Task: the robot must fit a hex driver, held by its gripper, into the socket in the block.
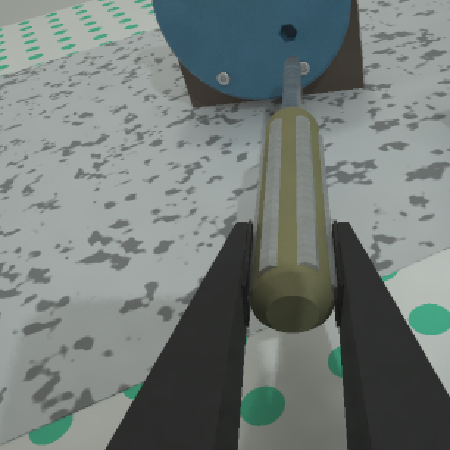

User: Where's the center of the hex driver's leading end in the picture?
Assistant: (292, 63)
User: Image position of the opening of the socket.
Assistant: (287, 33)
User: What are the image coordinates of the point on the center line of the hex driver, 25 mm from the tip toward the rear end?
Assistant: (292, 87)
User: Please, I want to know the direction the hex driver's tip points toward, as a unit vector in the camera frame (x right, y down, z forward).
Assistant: [0.00, -0.63, 0.78]
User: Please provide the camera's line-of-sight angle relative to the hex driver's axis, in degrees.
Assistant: 18
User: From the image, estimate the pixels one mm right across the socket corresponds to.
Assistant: 2.5
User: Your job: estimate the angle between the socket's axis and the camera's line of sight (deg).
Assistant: 20
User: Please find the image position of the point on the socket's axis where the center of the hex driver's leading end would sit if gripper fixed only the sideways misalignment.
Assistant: (283, 48)
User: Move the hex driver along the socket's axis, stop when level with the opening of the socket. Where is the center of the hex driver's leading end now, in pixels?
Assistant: (296, 48)
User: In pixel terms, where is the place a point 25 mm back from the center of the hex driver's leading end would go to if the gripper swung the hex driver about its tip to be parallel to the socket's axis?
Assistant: (284, 91)
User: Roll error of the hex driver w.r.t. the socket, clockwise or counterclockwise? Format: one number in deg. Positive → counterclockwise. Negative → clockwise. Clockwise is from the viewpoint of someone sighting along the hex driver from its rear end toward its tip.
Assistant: -10
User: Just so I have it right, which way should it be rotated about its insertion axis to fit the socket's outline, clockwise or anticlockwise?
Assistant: Anticlockwise
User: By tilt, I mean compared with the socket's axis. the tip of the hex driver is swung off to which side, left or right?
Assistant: left
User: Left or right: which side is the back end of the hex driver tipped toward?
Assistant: Right
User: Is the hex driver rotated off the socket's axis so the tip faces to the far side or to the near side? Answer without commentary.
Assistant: far side
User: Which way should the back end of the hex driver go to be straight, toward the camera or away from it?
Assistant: Away from the camera, by 5°.
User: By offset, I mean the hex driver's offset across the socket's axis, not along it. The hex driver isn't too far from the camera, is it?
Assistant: Yes, it is.
